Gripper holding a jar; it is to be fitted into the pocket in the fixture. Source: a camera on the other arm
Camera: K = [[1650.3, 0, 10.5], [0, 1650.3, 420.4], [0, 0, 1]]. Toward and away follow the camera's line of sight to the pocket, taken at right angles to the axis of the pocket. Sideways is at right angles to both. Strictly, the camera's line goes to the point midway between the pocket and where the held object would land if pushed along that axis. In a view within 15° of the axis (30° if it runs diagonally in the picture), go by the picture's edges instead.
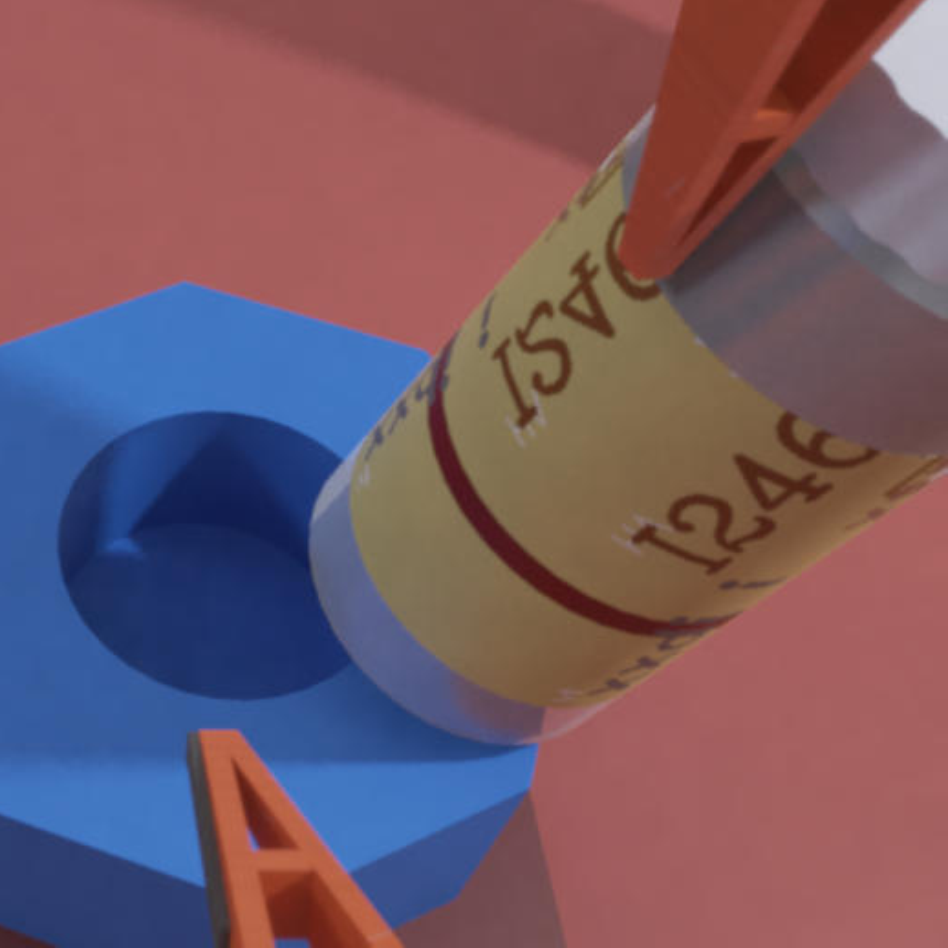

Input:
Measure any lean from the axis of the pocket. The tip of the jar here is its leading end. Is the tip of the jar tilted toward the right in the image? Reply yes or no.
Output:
no
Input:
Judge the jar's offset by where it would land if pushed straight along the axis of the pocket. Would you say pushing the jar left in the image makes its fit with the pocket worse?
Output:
No
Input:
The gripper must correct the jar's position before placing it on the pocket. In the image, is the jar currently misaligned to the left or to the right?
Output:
To the right
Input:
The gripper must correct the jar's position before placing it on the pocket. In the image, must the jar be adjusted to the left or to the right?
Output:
To the left
